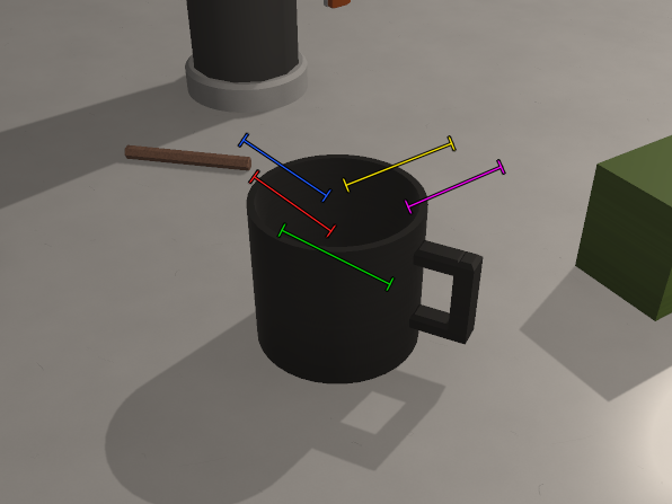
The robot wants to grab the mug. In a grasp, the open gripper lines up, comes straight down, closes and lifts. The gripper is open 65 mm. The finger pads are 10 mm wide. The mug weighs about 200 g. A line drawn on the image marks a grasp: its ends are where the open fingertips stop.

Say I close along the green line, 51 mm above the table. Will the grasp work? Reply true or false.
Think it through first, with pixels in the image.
Open fingertips: (281, 230) and (389, 284)
Way in: a finger hits the mug at (398, 234).
Answer: false
